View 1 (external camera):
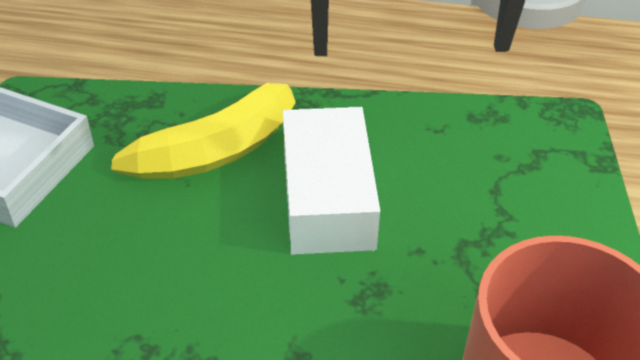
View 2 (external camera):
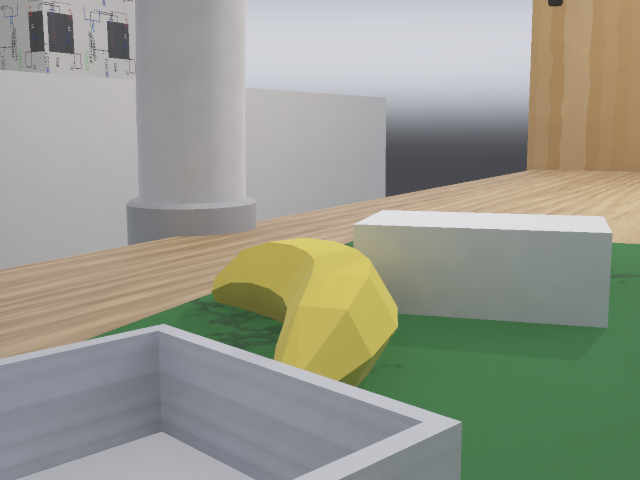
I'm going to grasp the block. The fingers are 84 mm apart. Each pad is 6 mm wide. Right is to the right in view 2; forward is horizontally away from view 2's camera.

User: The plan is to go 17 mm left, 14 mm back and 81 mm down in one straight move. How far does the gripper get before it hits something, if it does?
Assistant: All the way
